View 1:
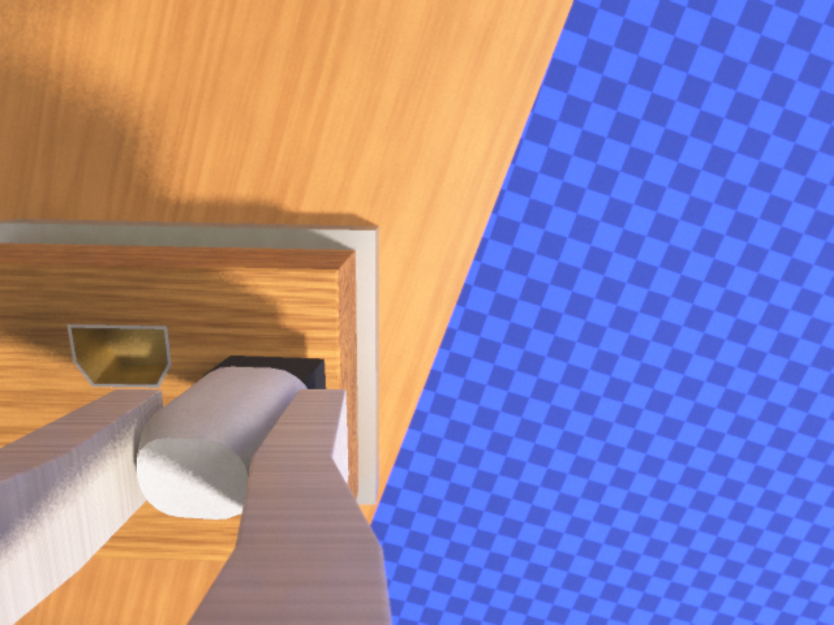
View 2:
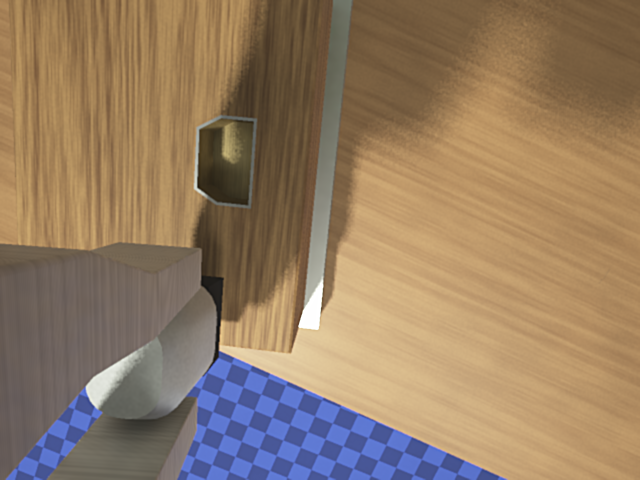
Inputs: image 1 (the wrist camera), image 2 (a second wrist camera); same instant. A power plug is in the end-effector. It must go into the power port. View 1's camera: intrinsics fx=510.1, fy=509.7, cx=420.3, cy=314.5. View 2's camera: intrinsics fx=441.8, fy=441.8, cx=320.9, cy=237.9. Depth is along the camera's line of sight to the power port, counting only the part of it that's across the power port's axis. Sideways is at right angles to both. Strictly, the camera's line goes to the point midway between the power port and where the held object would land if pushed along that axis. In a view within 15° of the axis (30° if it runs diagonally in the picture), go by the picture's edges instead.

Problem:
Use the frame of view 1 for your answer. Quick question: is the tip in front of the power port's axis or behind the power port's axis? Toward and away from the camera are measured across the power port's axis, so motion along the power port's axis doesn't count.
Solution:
In front
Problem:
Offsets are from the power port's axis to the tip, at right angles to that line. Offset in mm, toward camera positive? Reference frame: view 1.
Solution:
28.8 mm
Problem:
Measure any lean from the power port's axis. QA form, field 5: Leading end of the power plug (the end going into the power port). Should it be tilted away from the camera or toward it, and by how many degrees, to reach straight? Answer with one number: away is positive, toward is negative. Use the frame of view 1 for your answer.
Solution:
5°
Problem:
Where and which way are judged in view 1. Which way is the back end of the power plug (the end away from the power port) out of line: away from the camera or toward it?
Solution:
Away from the camera
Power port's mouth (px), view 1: (121, 356)
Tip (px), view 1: (279, 385)
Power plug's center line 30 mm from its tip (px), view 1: (216, 453)
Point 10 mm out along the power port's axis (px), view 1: (96, 371)
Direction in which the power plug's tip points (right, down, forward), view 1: [0.10, -0.26, 0.96]
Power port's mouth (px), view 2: (224, 161)
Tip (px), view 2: (195, 315)
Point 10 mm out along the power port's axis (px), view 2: (213, 162)
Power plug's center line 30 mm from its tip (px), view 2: (143, 354)
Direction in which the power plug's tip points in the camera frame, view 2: [0.06, -0.09, 0.99]
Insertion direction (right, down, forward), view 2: [0.07, -0.19, 0.98]
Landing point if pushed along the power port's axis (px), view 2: (206, 303)
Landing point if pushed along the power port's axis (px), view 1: (289, 371)
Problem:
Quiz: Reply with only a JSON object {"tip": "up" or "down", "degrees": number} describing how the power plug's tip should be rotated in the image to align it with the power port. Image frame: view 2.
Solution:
{"tip": "up", "degrees": 5}
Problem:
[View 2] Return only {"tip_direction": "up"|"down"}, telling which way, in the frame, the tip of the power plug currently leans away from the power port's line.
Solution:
{"tip_direction": "down"}
